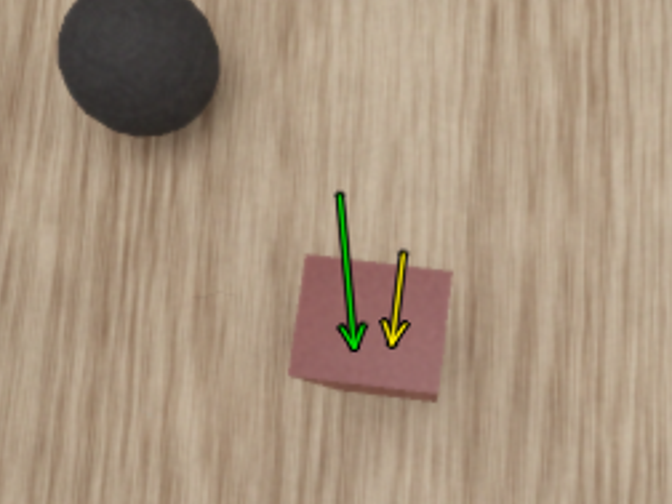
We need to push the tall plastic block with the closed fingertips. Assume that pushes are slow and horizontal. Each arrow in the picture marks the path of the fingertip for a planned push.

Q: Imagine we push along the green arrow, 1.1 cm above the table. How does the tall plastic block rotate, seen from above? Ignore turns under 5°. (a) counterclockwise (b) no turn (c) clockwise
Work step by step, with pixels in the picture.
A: The push goes from (339, 195) to (354, 347).
In the picture, it goes mostly down.
The center of mass is at (383, 342). Projected to the push's height, it's at (390, 353).
The push's line passes left of the center of mass.
Pushing down, left of the center of mass, turns it counterclockwise.
Answer: a
